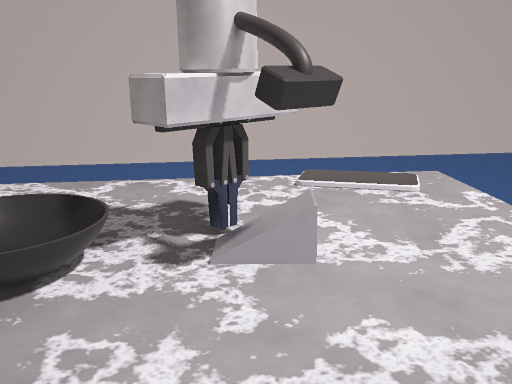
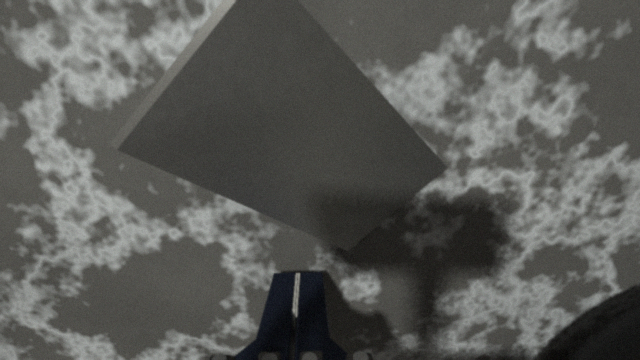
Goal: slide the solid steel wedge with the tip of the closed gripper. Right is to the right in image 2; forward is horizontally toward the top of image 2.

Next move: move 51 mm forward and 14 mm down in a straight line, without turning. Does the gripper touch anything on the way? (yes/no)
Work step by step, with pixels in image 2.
Path of the gripper's tip: (298, 288) to (296, 164)
Height above the table: 7 mm to -7 mm
After 19 mm, a finger hits the solid steel wedge at (322, 239).
Answer: yes
